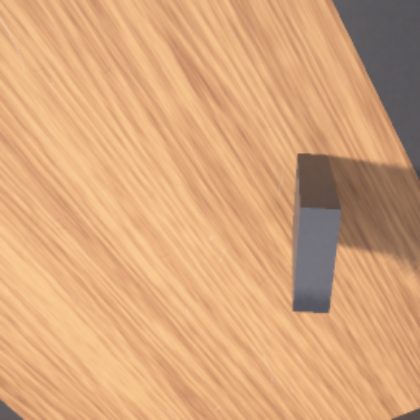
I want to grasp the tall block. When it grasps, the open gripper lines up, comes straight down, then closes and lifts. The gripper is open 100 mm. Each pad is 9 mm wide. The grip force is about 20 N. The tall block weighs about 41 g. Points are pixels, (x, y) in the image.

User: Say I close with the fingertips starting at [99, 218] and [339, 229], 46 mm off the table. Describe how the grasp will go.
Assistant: A finger catches its edge, and pushes it aside.
